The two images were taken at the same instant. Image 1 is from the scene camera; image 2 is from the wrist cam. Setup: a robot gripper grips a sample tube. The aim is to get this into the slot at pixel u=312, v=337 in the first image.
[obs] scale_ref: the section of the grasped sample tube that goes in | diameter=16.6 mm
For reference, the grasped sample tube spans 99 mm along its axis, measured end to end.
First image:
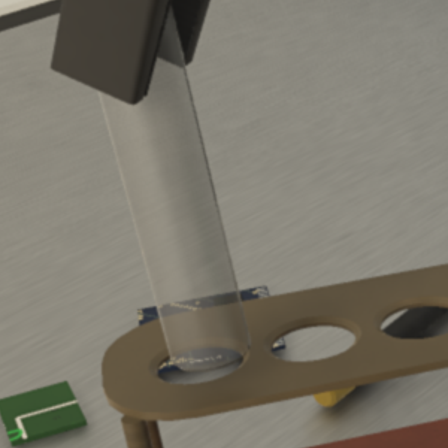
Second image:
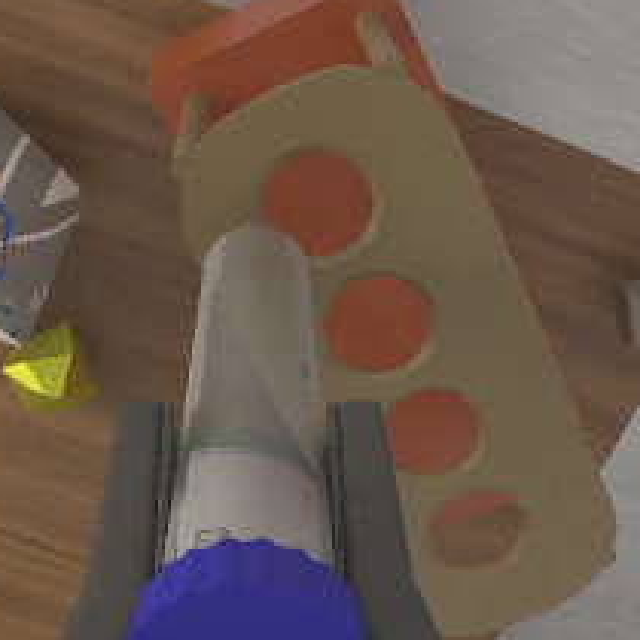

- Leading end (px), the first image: [212, 354]
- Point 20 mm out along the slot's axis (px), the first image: [298, 255]
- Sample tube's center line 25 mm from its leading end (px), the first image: [184, 244]
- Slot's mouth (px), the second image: [377, 328]
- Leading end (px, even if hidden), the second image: [255, 270]
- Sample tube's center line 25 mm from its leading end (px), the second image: [254, 332]
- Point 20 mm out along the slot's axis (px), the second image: [390, 383]
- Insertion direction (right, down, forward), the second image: [0.00, -0.34, 0.94]
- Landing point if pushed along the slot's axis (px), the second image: [255, 254]
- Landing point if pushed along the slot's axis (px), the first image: [218, 383]

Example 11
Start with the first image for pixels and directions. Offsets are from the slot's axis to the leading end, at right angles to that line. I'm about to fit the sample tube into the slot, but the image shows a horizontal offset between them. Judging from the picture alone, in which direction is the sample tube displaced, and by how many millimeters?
Left, 21.4 mm.

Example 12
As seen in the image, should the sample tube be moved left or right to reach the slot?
Right

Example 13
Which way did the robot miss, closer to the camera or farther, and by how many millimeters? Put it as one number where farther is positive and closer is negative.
-13.6 mm

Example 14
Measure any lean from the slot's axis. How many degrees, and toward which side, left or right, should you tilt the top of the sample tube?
2 degrees, right

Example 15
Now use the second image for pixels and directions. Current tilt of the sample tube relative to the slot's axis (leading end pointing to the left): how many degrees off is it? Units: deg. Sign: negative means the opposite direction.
0
